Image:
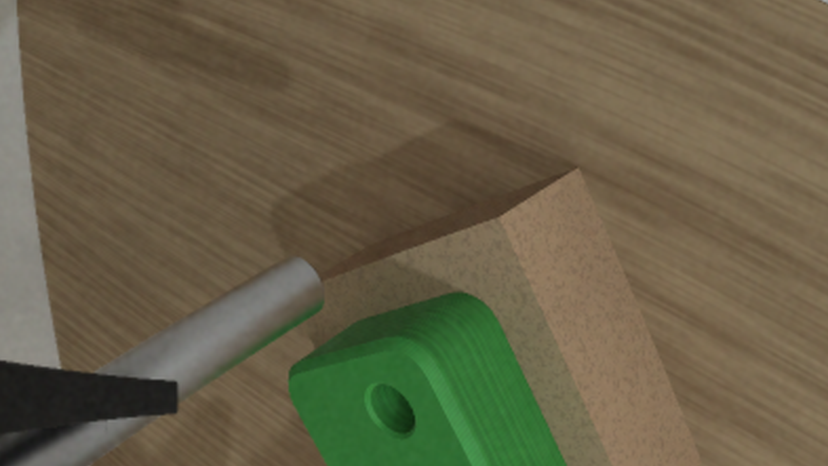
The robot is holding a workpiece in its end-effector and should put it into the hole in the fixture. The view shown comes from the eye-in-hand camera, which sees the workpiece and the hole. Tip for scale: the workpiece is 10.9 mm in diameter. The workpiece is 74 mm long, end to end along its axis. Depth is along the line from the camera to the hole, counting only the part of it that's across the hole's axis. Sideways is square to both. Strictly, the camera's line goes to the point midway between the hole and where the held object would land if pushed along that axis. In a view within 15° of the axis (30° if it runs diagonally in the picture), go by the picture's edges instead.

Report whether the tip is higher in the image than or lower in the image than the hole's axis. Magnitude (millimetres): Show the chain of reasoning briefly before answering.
Tip at (306, 281), hole at (389, 411)
Gap along the axis ≈ 13.3 mm
Pushed straight in, it lands at (357, 251)
Its miss has a component of 149.1 px toward the top of the picture
Scale that way ≈ 5.32 px/mm
Offset = 149.1 / 5.32 = 28.0 mm
So: 28.0 mm higher
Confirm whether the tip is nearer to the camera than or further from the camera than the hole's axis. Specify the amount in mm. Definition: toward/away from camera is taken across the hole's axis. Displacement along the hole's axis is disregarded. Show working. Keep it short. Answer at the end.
Tip at (306, 281), hole at (389, 411)
Gap along the axis ≈ 13.3 mm
Pushed straight in, it lands at (357, 251)
Its miss has a component of 65.3 px nearer to the camera
Scale that way ≈ 3.35 px/mm
Offset = 65.3 / 3.35 = 19.5 mm
So: 19.5 mm nearer
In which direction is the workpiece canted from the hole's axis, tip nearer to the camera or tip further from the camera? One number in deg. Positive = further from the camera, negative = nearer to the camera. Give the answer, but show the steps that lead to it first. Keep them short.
Tip at (306, 281)
50 mm back along its center line: (66, 434)
If it were straight, that would be at (69, 434)
The difference has a component of 2.8 px further from the camera
At about 2.45 px/mm, that's 2.8 / 2.45 = 1.1 mm
Its rear end leans asin(1.1 / 50) = 1° that way, so its tip points nearer to the camera
So: -1
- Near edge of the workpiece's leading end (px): (317, 272)
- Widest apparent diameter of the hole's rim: 57 px
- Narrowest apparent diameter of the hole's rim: 34 px
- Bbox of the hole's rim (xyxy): [367, 386, 412, 435]
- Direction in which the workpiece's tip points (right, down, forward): [0.55, -0.50, 0.67]
